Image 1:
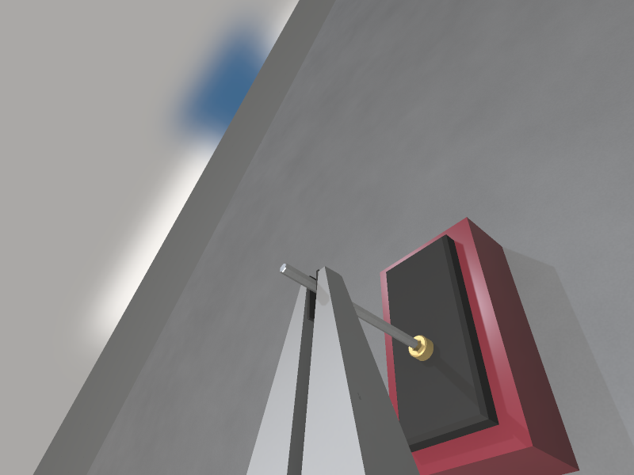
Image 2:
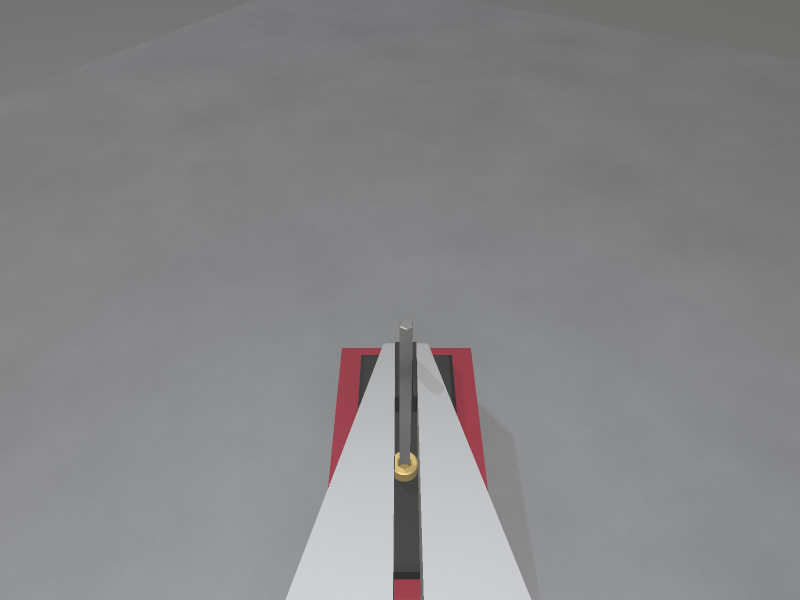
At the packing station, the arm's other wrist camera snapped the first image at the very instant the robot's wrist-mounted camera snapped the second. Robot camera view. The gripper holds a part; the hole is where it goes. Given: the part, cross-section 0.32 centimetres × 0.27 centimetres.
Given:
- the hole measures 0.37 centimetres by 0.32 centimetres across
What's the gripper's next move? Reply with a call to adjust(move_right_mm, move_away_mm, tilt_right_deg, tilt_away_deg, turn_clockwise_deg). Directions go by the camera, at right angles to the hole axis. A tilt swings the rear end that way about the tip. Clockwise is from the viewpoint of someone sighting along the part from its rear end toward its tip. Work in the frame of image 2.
adjust(0.0, 0.0, 0, 0, 0)
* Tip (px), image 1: x=414, y=344
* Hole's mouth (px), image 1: x=416, y=345
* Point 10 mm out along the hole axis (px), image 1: x=395, y=333
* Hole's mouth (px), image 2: x=404, y=462
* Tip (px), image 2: x=404, y=460
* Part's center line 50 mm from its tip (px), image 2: x=406, y=335
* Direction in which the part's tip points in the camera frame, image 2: [0.00, 0.72, 0.70]
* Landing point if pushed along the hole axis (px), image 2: x=404, y=462
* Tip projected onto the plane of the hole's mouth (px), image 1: x=416, y=345
